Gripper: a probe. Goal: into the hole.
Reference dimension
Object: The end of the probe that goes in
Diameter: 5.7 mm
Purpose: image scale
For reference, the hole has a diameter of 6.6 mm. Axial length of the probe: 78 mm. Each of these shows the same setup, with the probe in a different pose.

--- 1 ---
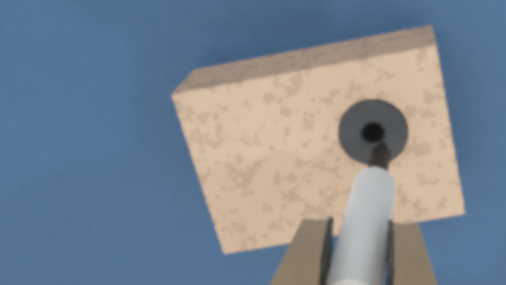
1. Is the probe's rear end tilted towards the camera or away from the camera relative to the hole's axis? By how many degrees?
0°

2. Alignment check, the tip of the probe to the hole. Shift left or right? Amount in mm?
Left, 3.0 mm

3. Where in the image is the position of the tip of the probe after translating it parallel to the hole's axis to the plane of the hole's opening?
(383, 138)

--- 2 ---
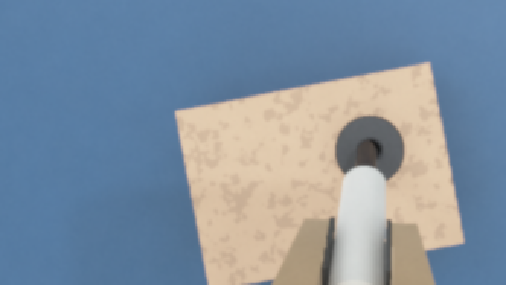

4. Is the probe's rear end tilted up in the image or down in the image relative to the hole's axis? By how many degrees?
Down, 21°

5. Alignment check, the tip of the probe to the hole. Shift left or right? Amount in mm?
Right, 0.4 mm

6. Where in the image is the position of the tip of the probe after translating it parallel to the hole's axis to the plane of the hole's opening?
(368, 139)

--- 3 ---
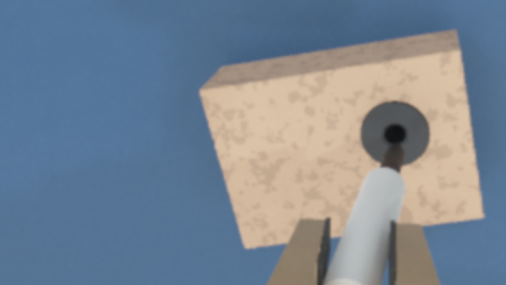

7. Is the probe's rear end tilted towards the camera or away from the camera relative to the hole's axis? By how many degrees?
0°

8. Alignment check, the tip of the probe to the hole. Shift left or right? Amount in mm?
Left, 1.3 mm

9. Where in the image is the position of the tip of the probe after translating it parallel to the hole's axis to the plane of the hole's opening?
(399, 136)

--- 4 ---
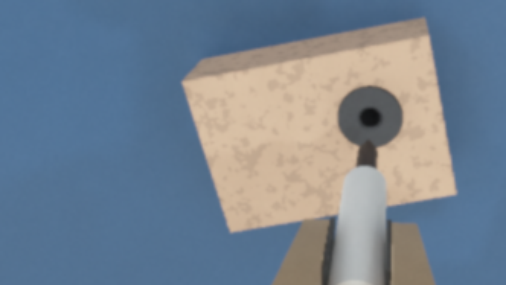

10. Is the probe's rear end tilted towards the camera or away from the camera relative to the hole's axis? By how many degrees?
0°

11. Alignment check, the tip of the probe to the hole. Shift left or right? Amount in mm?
Left, 0.1 mm

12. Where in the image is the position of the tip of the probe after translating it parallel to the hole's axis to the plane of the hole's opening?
(370, 119)

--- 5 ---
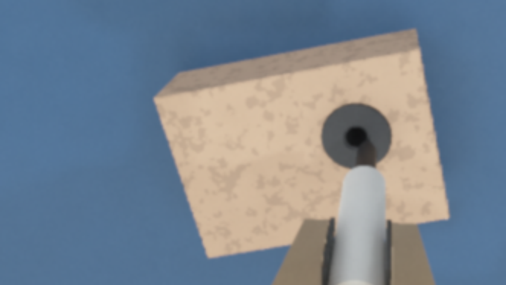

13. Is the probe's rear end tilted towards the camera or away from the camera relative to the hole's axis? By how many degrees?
0°

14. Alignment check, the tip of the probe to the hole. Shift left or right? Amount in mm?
Left, 3.4 mm

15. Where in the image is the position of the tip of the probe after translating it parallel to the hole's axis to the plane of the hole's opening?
(368, 138)

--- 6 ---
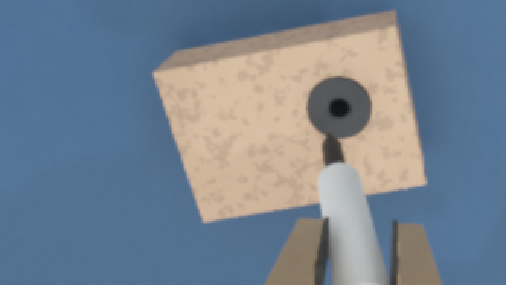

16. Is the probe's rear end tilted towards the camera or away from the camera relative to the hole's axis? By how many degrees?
0°

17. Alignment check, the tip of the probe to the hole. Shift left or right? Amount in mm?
Right, 1.6 mm

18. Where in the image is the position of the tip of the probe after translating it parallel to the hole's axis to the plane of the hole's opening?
(334, 108)
